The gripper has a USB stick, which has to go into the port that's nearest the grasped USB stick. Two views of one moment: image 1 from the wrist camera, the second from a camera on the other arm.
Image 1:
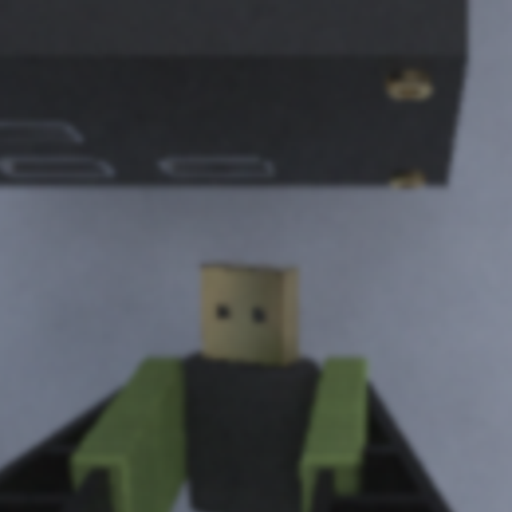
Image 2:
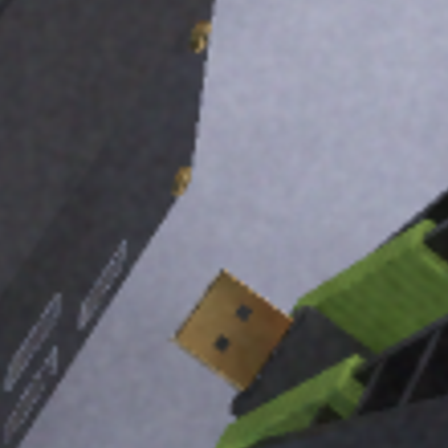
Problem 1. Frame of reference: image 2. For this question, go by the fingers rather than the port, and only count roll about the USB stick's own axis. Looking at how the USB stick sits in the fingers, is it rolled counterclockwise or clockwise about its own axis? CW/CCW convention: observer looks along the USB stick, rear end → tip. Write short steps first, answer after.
Across its tip, its midline runs from [171, 339] to [220, 269]
Square in the fingers, that would run from [175, 336] to [215, 273]
So it's rolled about 22° counterclockwise
Final answer: Counterclockwise

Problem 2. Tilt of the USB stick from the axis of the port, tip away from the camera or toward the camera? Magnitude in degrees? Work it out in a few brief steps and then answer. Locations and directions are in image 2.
If it were straight, the USB stick would be seen about 79° from end-on
It's seen about 96° from end-on
Its rear end leans 96 - 79 = 17° away from the camera, so its tip points toward the camera
Final answer: Toward, 17°

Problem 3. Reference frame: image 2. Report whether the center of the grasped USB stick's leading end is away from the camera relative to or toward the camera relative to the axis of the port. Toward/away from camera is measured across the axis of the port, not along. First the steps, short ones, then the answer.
Image 2: tip at [195, 304], port at [103, 283]
Image 1: tip at [249, 265], port at [217, 167]
Let g be the gap along the axis, d the offset away from image 2's camera, and s the offset downward in image 2
s ≈ -2.8 mm
In image 2 it looks 12.7 mm out along the axis: 0.97 g + 0.23 d = 12.7
In image 1 it looks 4.3 mm across the axis (right is positive): 0.68 d - 0.73 s = 4.3
Solving: g = 12.3 mm, d = 3.3 mm
Final answer: Away

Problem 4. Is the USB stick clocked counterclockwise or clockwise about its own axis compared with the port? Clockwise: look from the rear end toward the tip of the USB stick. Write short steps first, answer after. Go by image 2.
Across its tip, its midline runs from [171, 339] to [220, 269]
Matched to the port, that would run from [175, 336] to [215, 273]
So it's rolled about 22° counterclockwise
Final answer: Counterclockwise

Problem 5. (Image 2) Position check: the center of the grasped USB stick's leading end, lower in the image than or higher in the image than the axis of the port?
Higher

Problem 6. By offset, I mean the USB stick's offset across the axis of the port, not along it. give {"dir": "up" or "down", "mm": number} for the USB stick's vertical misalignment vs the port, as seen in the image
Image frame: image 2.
{"dir": "up", "mm": 2.8}
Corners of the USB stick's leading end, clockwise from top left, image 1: [198, 264], [218, 260], [300, 266], [283, 271]
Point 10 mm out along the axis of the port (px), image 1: [215, 245]
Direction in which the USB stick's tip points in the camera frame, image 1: [0.02, -0.98, -0.22]
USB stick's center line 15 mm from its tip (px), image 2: [284, 370]
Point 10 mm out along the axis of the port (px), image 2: [168, 314]
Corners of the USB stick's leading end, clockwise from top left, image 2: [217, 271], [223, 267], [174, 338], [168, 340]
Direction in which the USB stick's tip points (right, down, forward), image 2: [-0.80, -0.59, 0.08]
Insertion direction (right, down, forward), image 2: [-0.86, -0.38, 0.35]
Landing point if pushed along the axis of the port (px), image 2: [116, 267]
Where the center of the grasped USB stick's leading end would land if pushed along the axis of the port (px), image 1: [251, 170]

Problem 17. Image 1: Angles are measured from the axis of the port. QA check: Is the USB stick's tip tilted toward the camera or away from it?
The tip is tilted 20° toward the camera.

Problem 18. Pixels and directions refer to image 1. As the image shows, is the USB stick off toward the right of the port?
Yes
